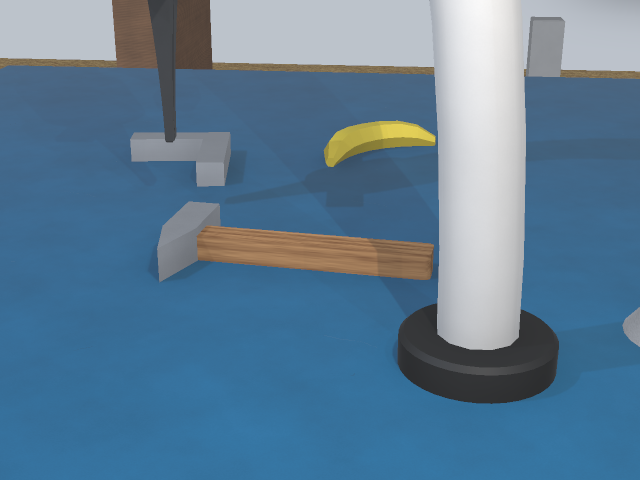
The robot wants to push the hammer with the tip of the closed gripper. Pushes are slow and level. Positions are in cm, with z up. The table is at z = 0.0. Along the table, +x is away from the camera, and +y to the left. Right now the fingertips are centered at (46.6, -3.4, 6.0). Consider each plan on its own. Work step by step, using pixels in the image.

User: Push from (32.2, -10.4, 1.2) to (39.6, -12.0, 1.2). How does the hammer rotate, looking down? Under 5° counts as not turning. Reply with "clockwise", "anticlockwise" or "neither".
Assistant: Center of mass: (200, 237)
Path: (247, 264) to (275, 226)
Looking along the push, its line passes 4.8 cm right of the center of mass.
Pushing on the right turns it counterclockwise.
Answer: anticlockwise

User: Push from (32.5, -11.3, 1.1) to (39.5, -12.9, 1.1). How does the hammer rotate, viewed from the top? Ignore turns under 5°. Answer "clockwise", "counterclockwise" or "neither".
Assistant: Center of mass: (200, 237)
Path: (261, 264) to (287, 228)
Looking along the push, its line passes 5.7 cm right of the center of mass.
Pushing on the right turns it counterclockwise.
Answer: counterclockwise

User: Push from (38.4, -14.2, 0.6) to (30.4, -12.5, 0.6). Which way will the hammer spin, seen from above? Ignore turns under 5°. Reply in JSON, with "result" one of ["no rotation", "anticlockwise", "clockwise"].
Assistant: Center of mass: (200, 237)
Path: (304, 239) to (276, 283)
Looking along the push, its line passes 7.2 cm left of the center of mass.
Pushing on the left turns it clockwise.
Answer: {"result": "clockwise"}

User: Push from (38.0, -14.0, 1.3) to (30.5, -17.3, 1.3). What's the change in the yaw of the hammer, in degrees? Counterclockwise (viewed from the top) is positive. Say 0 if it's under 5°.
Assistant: Center of mass: (200, 237)
Path: (301, 233) to (349, 273)
Looking along the push, its line passes 7.1 cm left of the center of mass.
Pushing on the left turns it clockwise.
Answer: -25

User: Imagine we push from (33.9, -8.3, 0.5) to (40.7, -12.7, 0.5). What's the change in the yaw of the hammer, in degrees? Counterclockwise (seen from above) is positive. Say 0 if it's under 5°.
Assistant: Center of mass: (200, 237)
Path: (219, 264) to (285, 230)
Looking along the push, its line passes 3.3 cm right of the center of mass.
Pushing on the right turns it counterclockwise.
Answer: 52

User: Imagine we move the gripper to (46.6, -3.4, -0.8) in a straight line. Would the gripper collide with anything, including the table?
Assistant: Path of the gripper's tip: (171, 140) to (175, 219)
Height above the table: 6.0 cm to -0.8 cm
After 6.1 cm, a finger hits the table at (178, 211).
Answer: Yes
